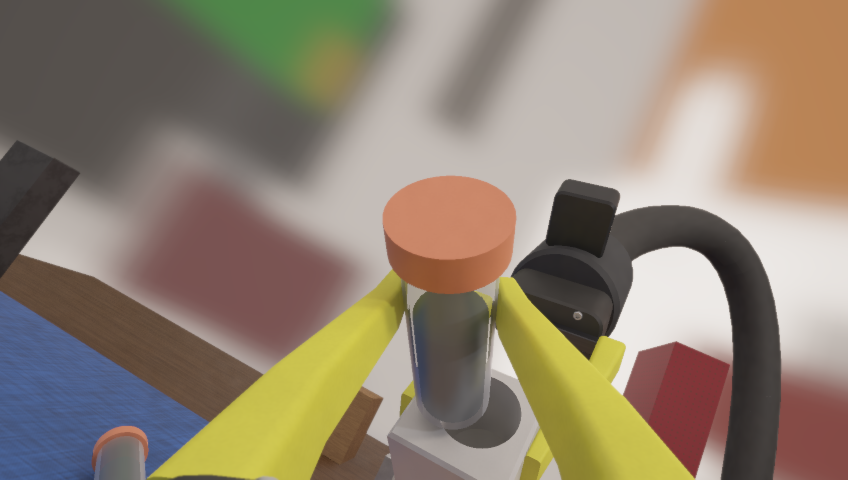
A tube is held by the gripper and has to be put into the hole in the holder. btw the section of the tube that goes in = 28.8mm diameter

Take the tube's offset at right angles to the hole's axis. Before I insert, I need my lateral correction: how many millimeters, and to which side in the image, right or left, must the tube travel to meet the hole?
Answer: 11 mm, right
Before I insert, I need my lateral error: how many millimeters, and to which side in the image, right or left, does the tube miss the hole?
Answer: 11 mm, left
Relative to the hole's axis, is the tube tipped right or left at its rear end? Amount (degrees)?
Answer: 0.7° right
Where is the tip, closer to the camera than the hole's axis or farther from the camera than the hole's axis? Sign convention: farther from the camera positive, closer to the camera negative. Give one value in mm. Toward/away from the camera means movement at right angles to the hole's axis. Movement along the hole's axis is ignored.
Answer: 2
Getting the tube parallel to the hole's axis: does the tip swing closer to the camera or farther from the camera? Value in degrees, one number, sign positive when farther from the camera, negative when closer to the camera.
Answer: -5.6
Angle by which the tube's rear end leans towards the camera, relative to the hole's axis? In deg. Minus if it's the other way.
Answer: 5.6
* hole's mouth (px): (479, 409)
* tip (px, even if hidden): (452, 394)
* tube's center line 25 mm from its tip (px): (451, 358)
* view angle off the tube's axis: 29.3°
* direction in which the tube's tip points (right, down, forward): [0.05, 0.74, 0.67]
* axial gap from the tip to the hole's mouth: 5 mm
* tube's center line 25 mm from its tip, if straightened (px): (450, 352)
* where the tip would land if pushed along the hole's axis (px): (452, 403)
